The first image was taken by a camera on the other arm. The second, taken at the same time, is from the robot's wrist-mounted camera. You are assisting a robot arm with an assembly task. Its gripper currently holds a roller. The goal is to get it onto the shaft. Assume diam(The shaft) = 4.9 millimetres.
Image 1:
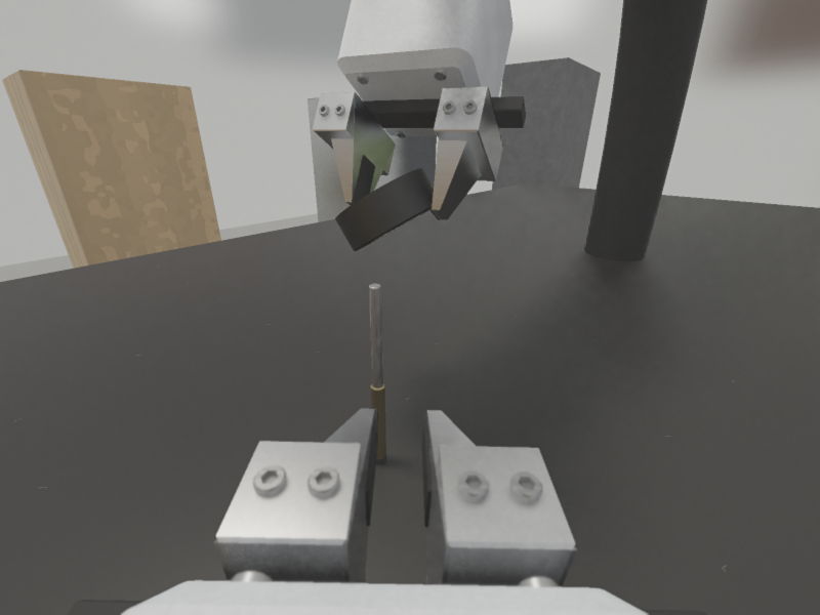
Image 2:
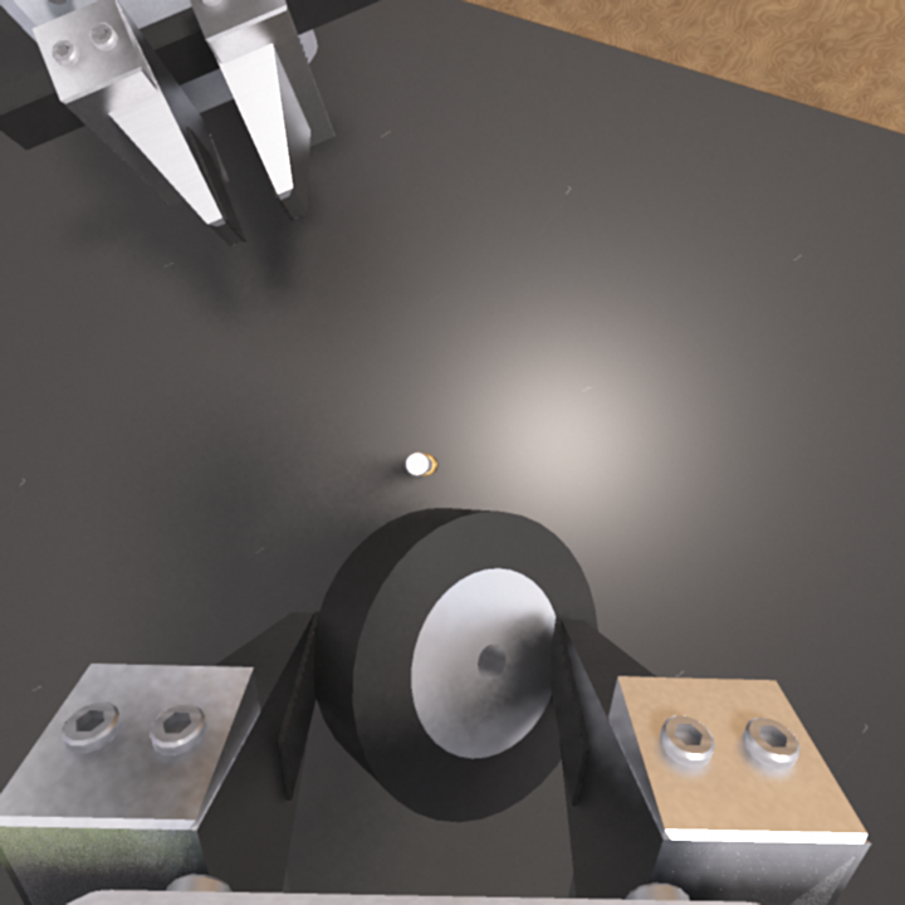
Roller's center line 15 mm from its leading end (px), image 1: (380, 197)
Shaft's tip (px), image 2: (417, 464)
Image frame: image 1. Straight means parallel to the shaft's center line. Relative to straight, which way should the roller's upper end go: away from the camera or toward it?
Its upper end should go toward the camera.
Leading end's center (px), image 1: (397, 227)
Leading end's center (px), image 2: (435, 637)
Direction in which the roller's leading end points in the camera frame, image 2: [-0.54, 0.04, 0.84]
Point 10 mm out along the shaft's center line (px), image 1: (374, 261)
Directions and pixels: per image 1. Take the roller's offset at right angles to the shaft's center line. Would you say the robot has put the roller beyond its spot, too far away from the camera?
Yes
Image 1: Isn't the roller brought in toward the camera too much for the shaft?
No
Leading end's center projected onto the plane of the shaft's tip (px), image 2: (436, 613)
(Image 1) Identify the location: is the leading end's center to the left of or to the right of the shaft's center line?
Right
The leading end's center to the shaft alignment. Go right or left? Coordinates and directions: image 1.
Left
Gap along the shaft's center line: 17 mm
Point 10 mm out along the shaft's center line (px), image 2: (415, 463)
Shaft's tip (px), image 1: (374, 285)
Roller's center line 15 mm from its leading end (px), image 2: (486, 659)
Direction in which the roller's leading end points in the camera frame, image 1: [0.48, 0.86, 0.19]
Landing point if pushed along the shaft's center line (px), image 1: (397, 263)
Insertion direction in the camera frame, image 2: [-0.02, 0.02, 1.00]
